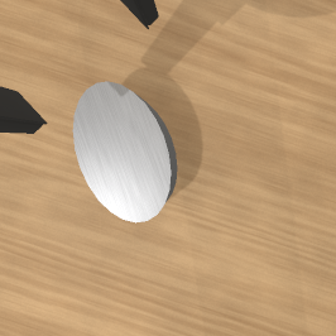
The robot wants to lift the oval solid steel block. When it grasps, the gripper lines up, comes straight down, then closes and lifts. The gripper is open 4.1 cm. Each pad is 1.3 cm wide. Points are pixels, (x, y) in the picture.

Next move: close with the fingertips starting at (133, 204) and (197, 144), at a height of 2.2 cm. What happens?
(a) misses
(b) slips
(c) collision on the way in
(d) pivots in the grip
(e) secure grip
c
